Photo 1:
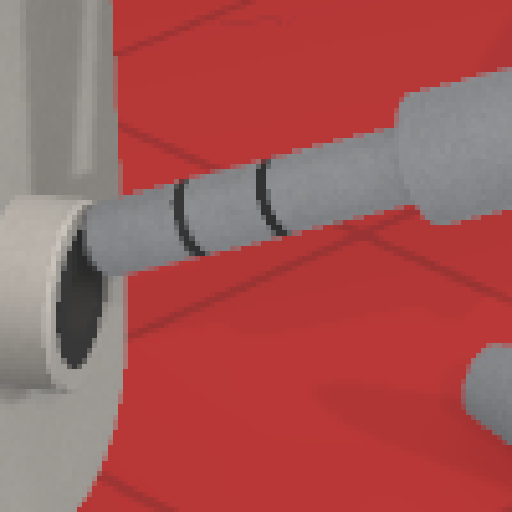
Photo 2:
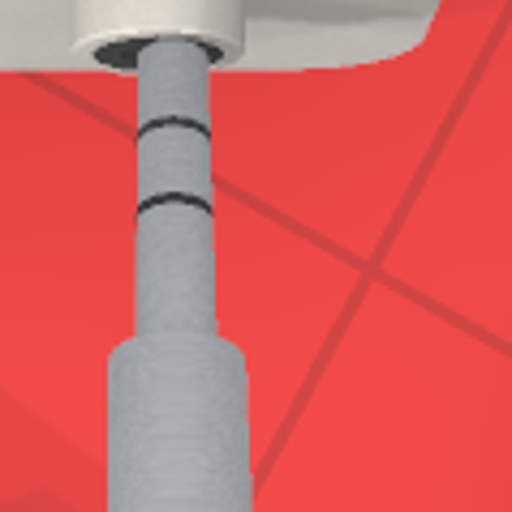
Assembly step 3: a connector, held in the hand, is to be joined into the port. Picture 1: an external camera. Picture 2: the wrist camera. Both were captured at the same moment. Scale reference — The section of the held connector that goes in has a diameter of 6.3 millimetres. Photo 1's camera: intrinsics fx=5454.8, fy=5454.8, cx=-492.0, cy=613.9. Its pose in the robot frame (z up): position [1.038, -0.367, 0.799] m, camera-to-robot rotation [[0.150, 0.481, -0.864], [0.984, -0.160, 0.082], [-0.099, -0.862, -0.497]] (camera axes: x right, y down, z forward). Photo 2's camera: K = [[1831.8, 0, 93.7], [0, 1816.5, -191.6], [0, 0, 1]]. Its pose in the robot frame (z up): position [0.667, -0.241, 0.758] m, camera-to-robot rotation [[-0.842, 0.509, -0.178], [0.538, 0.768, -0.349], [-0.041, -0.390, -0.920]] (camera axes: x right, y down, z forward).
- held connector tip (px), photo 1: (94, 243)
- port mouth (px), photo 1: (81, 296)
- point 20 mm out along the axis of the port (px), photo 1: (315, 322)
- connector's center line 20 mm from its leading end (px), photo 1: (313, 188)
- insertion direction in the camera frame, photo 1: [-0.91, -0.13, 0.40]
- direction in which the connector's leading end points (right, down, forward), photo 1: [-0.82, 0.18, 0.55]
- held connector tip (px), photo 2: (172, 52)
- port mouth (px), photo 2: (158, 55)
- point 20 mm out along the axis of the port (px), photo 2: (159, 275)
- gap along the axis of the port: 0.9 mm
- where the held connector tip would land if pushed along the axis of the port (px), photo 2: (172, 42)
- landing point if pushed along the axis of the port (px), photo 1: (83, 241)
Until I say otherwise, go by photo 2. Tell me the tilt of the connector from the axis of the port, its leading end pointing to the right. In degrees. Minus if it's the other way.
0
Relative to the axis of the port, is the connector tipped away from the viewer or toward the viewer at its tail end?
toward
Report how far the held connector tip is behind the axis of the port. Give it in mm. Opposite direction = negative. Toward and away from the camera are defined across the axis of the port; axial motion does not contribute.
-4.4
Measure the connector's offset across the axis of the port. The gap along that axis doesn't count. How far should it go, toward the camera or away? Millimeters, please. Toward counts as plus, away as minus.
-4.4 mm
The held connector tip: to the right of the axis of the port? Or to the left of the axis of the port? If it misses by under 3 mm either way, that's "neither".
neither
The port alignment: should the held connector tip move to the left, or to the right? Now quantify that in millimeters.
1.3 mm left
